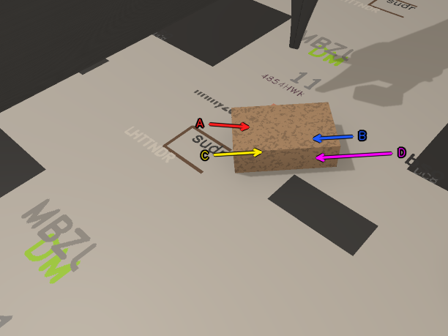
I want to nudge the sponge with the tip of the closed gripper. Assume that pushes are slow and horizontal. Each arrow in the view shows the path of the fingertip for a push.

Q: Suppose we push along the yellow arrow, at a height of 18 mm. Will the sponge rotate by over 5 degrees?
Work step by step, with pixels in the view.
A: The push goes from (214, 154) to (260, 152).
In the view, it goes mostly right.
The center of mass is at (282, 136). Projected to the push's height, it's at (283, 132).
The push's line passes below the center of mass.
Pushing right, below the center of mass, turns it counterclockwise.
Answer: Yes
